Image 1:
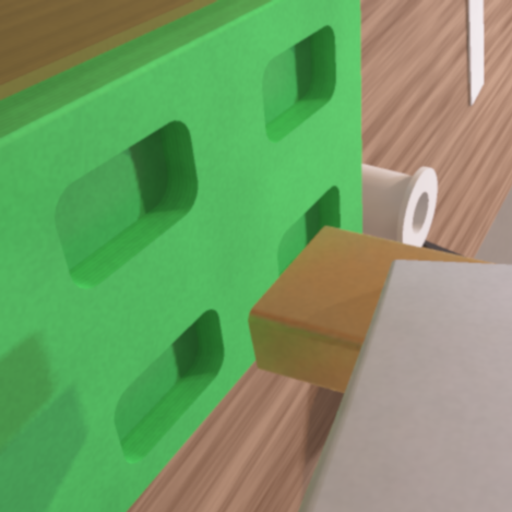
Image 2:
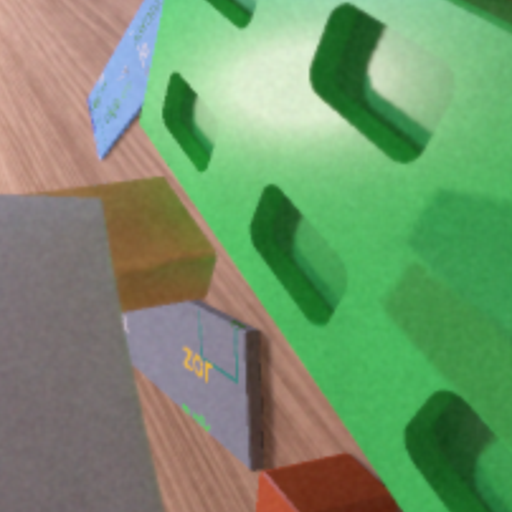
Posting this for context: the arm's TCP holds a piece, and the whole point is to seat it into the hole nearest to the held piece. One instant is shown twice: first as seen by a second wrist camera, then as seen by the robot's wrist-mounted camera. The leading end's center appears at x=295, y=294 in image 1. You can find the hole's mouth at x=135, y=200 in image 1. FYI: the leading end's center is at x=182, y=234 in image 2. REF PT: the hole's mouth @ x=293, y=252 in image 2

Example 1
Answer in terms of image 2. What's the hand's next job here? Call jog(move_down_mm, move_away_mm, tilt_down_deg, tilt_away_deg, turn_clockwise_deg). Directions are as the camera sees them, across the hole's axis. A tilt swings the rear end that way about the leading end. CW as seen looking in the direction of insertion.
jog(5.2, 5.8, -2, -2, 2)
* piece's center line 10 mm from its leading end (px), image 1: x=365, y=312
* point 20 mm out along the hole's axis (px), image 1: x=272, y=238
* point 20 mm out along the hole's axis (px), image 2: x=187, y=266
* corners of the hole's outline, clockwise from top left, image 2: x=268, y=175, x=355, y=274, x=320, y=337, x=245, y=235
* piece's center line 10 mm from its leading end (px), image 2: x=121, y=243
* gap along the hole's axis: 23 mm
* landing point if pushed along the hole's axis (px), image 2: x=309, y=219
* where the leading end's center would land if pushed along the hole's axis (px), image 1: x=145, y=250
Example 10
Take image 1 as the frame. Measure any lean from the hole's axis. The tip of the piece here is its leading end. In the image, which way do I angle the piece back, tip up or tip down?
Tip up
